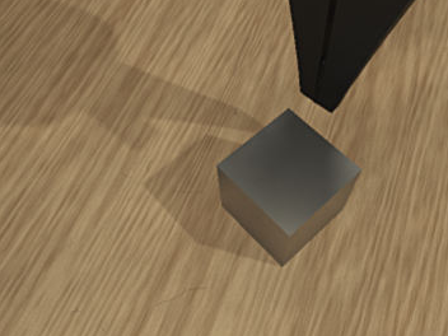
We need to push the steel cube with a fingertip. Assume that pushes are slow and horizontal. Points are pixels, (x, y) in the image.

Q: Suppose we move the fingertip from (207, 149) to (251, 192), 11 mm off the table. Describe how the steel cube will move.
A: It slides, and turns counterclockwise by about 20° (seen from above).
